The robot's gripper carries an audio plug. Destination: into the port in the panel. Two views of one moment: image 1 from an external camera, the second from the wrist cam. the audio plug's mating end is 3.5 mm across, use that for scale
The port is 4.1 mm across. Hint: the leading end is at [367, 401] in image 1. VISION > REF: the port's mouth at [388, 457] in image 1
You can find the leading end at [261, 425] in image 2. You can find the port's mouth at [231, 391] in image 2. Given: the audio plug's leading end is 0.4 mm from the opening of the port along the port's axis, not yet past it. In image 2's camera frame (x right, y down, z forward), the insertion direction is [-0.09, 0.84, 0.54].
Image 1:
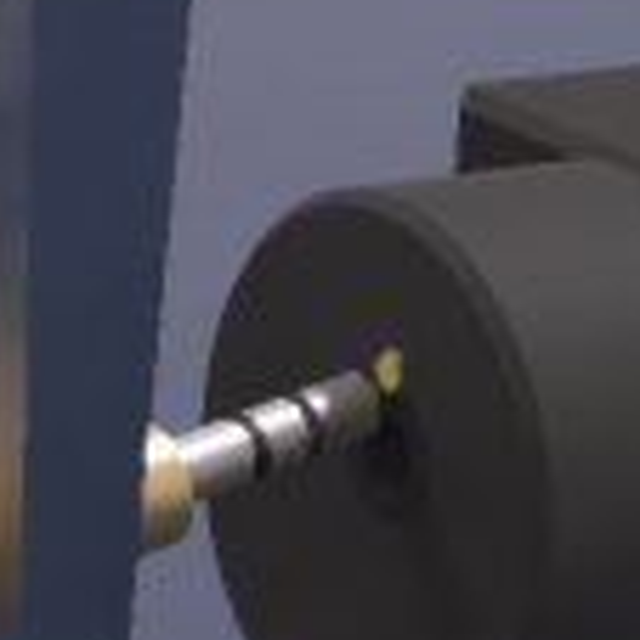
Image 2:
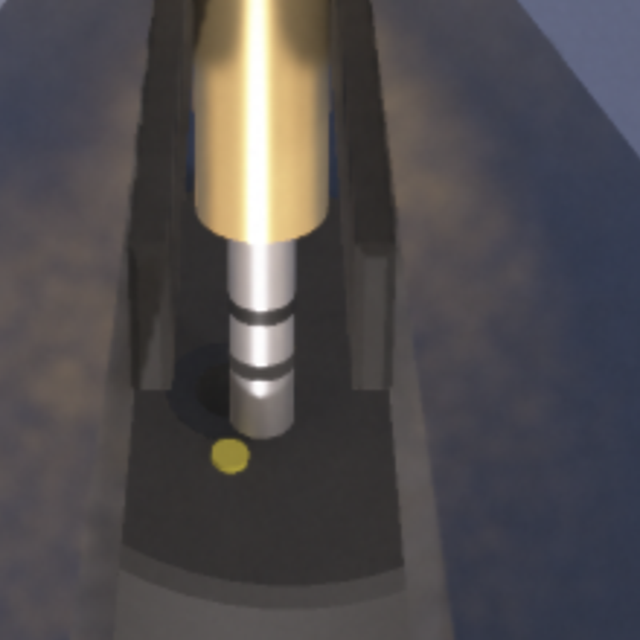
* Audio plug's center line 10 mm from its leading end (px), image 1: [213, 459]
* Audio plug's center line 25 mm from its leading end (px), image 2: [261, 18]
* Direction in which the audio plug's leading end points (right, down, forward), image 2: [0.00, 0.92, 0.39]
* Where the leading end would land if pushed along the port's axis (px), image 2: [261, 430]
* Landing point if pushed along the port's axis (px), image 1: [373, 400]
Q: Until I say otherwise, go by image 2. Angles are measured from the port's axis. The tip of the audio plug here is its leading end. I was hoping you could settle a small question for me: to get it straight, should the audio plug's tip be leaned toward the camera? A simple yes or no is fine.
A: No
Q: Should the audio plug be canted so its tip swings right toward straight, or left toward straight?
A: Left
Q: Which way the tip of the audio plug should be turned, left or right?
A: It should be turned to the left.
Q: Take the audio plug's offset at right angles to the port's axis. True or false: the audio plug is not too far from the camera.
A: True
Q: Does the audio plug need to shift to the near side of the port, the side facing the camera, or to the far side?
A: far
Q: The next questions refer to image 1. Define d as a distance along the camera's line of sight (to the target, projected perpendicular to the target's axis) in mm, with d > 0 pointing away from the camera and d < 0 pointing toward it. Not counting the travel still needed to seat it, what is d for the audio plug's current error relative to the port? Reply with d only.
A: 1
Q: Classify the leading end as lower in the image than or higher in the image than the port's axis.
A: Higher
